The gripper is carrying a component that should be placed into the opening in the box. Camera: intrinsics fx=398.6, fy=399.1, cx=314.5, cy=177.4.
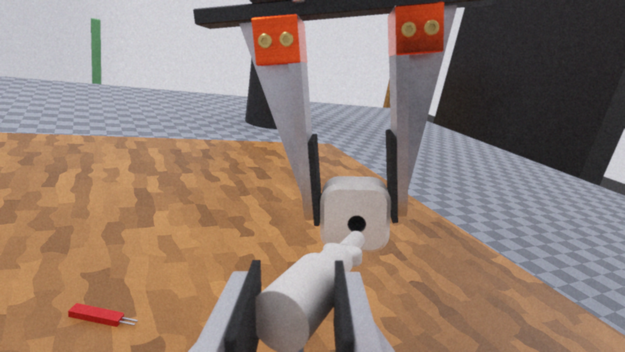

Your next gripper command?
Tilt the component's back end 20° right and 3° away from the camera, pivoting on its tip. Move the component 2.6 mm toward the camera. Then push it straight in.
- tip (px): (357, 238)
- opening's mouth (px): (356, 224)
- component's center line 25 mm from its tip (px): (334, 263)
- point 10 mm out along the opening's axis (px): (357, 232)
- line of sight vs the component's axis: 27°
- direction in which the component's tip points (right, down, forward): [0.41, -0.20, 0.89]
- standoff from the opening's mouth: 10.0 mm
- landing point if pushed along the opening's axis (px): (356, 230)
